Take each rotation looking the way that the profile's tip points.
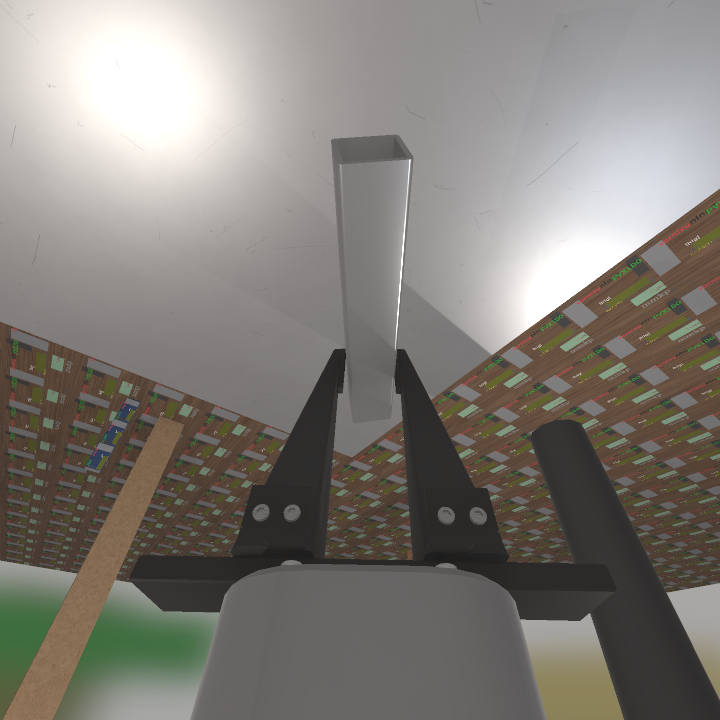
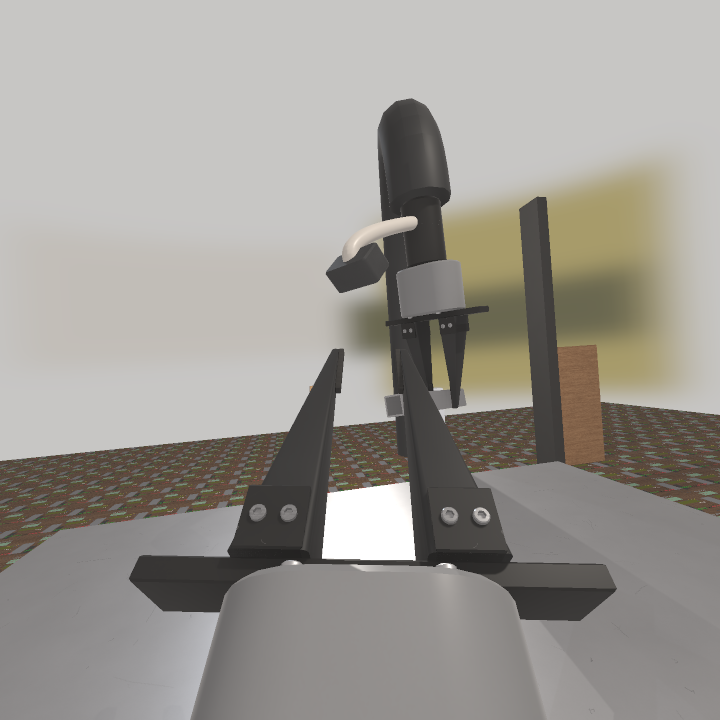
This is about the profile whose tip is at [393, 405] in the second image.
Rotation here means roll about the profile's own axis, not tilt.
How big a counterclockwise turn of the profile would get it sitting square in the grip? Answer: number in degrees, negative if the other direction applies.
9
